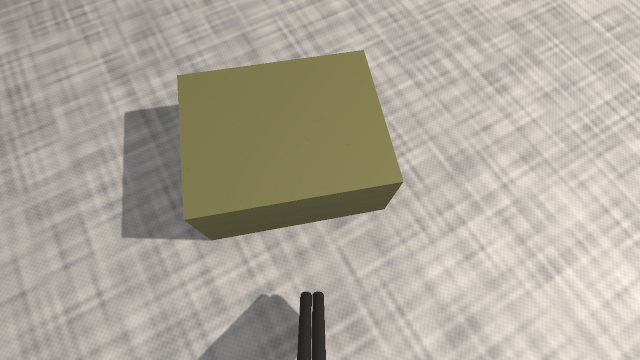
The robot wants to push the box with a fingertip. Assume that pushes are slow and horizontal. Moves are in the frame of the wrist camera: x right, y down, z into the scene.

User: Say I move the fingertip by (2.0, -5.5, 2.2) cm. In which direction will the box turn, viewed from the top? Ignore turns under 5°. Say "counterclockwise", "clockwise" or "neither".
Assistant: counterclockwise

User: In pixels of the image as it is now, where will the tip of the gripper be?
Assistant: (359, 166)

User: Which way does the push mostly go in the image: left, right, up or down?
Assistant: up
